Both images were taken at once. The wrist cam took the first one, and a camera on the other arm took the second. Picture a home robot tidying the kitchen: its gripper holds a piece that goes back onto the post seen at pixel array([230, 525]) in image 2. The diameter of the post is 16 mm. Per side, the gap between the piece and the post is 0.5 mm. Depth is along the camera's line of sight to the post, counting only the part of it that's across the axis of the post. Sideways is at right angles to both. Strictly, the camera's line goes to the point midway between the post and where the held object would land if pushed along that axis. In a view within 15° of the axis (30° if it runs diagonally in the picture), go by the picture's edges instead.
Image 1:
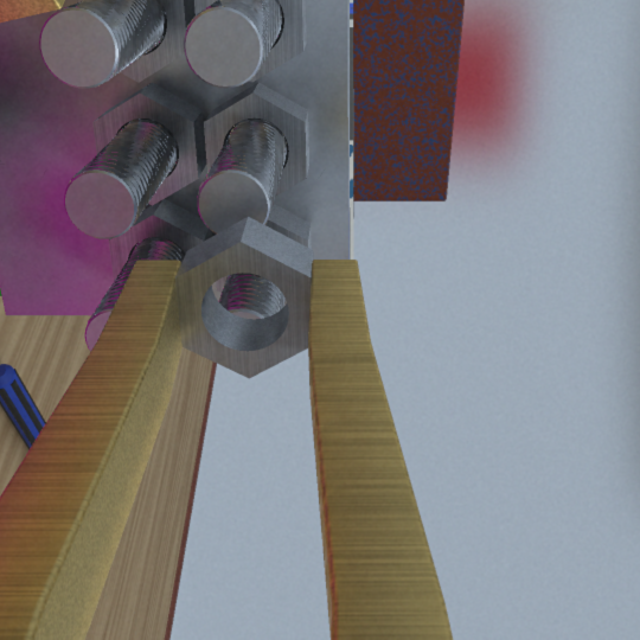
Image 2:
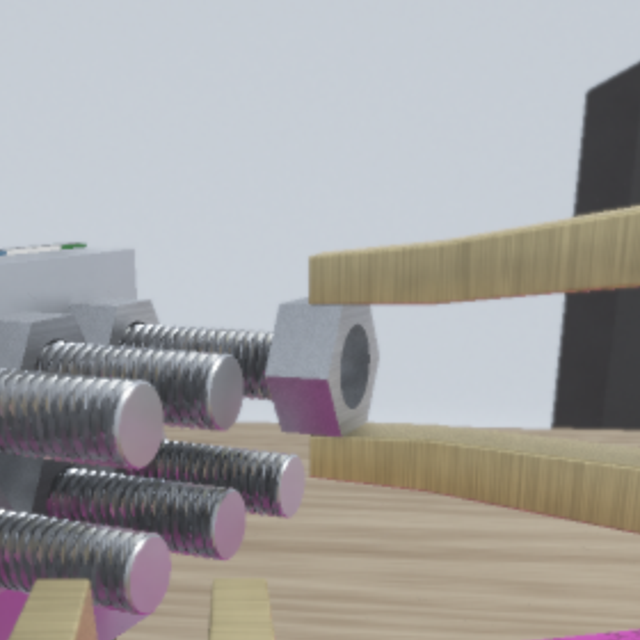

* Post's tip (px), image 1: (99, 205)
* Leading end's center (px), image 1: (252, 283)
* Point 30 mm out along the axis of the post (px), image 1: (51, 262)
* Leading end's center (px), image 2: (294, 363)
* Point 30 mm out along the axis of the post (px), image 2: (362, 544)
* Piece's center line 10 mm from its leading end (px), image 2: (338, 366)
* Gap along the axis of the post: 8.6 mm
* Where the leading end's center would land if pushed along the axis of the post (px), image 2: (257, 361)
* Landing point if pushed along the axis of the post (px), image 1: (256, 266)
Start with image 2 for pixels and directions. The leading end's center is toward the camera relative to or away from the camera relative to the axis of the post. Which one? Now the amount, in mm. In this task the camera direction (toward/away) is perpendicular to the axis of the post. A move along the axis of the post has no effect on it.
Away, 4.7 mm
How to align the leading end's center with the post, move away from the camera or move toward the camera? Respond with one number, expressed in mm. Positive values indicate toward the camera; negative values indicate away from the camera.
4.7
